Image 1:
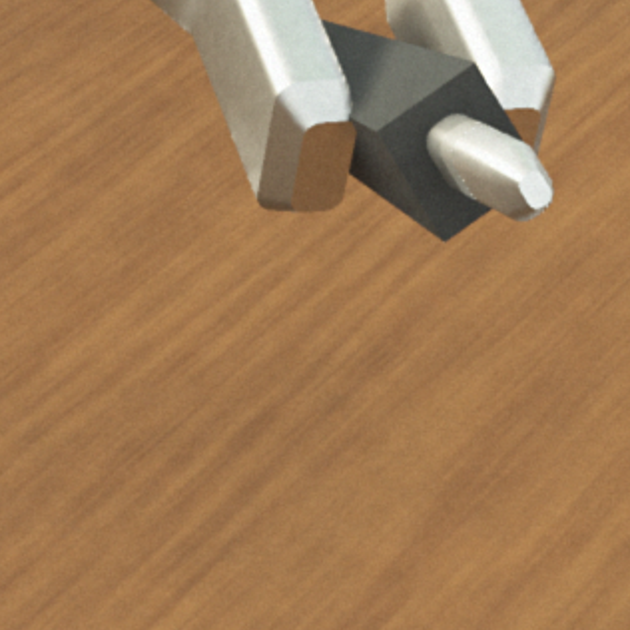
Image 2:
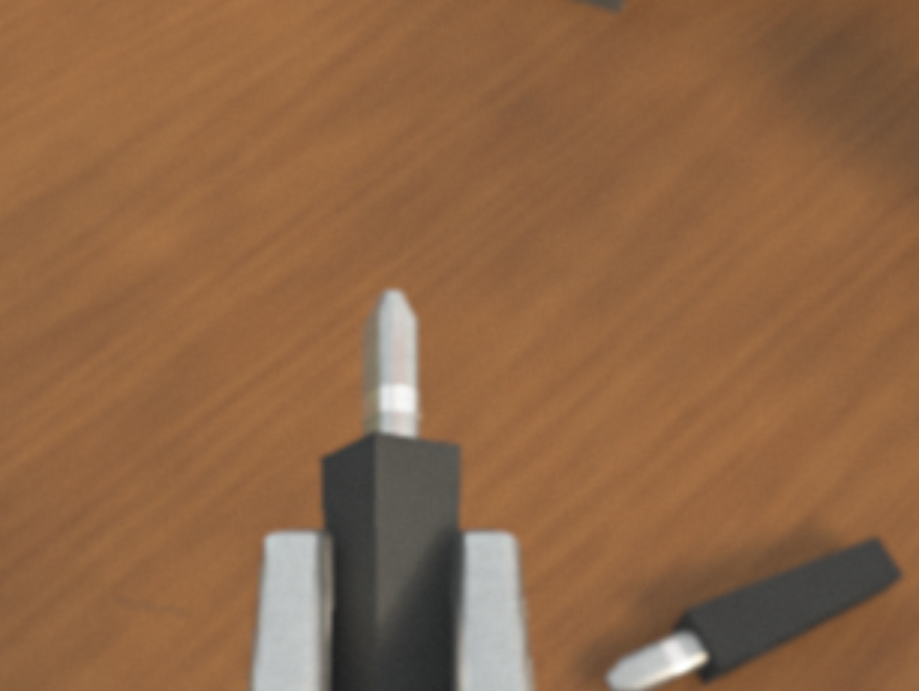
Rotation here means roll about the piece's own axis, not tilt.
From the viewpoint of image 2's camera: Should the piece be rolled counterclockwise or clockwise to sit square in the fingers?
counterclockwise
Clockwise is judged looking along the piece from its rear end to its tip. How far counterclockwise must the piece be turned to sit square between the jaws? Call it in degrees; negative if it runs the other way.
31
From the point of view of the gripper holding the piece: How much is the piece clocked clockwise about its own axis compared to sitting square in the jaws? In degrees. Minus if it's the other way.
31
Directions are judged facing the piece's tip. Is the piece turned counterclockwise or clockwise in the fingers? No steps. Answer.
counterclockwise
